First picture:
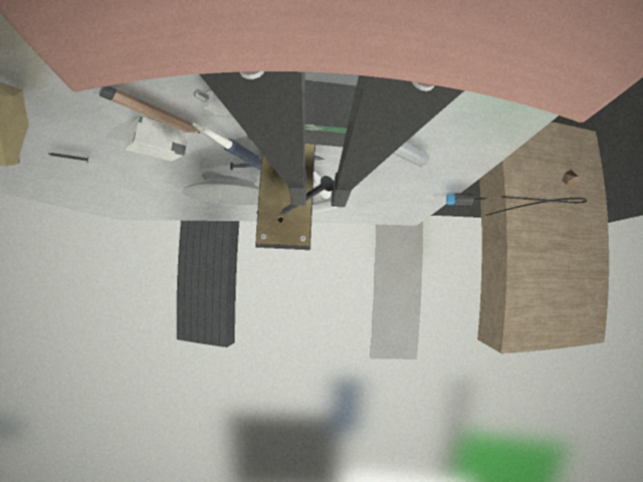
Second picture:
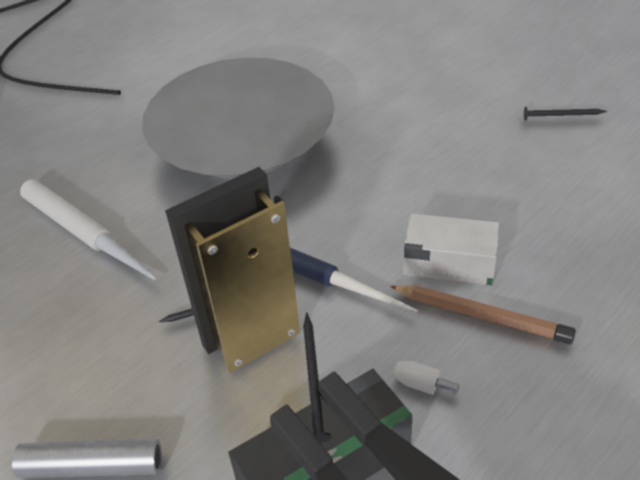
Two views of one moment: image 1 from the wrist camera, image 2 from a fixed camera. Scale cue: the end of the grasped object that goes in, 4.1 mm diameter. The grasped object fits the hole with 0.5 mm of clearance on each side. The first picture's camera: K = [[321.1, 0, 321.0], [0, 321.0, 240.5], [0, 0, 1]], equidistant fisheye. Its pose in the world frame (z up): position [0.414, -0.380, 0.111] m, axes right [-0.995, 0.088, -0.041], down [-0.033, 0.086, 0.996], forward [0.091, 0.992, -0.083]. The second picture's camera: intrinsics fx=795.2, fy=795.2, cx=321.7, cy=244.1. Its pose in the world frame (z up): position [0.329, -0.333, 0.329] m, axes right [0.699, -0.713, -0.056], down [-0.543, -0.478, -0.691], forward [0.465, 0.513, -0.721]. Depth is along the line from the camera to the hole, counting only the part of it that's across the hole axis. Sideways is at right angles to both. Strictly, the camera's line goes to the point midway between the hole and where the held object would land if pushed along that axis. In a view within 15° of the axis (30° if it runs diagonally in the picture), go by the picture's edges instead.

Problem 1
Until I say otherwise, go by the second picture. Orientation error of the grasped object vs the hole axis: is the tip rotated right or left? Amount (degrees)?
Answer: 31° right
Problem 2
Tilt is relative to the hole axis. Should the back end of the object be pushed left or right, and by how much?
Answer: Right, 31°
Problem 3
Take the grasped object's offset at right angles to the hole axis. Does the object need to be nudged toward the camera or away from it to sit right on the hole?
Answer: Away from it
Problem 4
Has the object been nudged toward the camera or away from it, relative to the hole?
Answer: Toward it
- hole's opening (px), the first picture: [280, 219]
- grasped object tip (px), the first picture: [280, 213]
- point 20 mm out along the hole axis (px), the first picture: [280, 215]
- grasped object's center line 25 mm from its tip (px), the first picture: [300, 200]
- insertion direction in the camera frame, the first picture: [-0.11, 0.08, 0.99]
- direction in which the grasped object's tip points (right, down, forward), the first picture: [-0.57, 0.24, 0.78]
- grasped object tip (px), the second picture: [306, 312]
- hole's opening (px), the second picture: [253, 252]
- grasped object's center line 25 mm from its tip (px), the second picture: [312, 369]
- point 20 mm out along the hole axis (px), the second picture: [276, 280]
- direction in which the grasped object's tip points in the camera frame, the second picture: [-0.10, -0.84, 0.54]
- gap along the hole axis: 44 mm
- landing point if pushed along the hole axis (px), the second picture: [251, 249]
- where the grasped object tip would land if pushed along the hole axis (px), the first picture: [281, 222]
